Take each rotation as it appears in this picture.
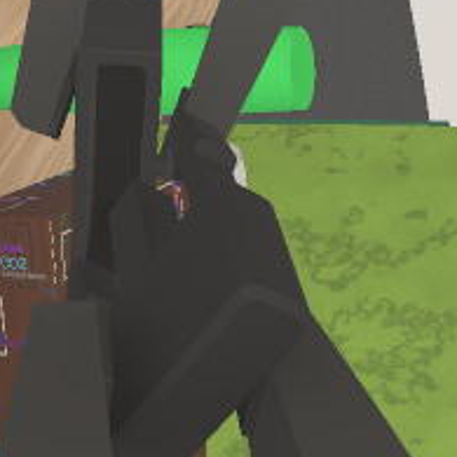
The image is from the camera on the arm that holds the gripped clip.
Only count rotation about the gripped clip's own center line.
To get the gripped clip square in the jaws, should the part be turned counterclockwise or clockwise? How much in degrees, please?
29 degrees counterclockwise
